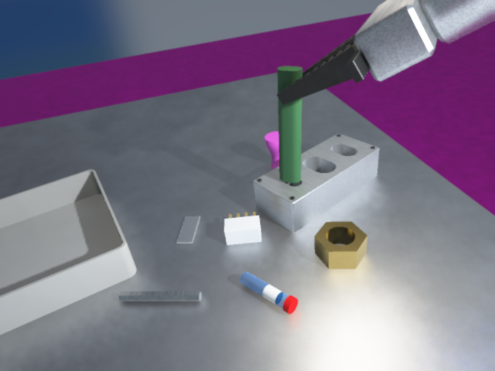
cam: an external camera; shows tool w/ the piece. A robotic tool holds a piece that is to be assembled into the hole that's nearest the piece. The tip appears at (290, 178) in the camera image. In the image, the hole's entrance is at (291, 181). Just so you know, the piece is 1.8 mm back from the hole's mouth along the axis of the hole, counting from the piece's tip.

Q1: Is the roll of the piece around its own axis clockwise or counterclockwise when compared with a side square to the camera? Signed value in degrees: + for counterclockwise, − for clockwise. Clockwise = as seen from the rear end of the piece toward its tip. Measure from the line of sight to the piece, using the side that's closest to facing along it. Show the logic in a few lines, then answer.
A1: Across its tip, its midline runs from (280, 176) to (300, 180)
Square to the camera, that would run from (279, 178) to (300, 178)
So it's rolled about 20° clockwise
Answer: -20
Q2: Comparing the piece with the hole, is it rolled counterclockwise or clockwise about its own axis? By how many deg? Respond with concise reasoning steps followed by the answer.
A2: Across its tip, its midline runs from (280, 176) to (300, 180)
Matched to the hole, that would run from (282, 174) to (297, 182)
So it's rolled about 25° counterclockwise
Answer: Counterclockwise, 25 degrees
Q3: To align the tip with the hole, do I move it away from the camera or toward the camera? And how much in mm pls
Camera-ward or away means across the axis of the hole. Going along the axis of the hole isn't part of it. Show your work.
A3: Tip at (290, 178), hole at (291, 181)
Gap along the axis ≈ 1.8 mm
Pushed straight in, it lands at (290, 180)
Its miss has a component of 0.9 px away from the camera
Scale that way ≈ 0.56 px/mm
Offset = 0.9 / 0.56 = 1.6 mm
Answer: Toward, 1.6 mm
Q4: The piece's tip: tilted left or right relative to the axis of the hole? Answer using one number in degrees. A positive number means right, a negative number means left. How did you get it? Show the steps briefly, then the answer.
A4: Tip at (290, 178)
50 mm back along its center line: (289, 132)
If it were straight, that would be at (287, 133)
The difference has a component of 2.6 px right
At about 1.1 px/mm, that's 2.6 / 1.1 = 2.4 mm
Its rear end leans asin(2.4 / 50) = 3° that way, so its tip points left
Answer: -3
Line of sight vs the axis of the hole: 56 degrees
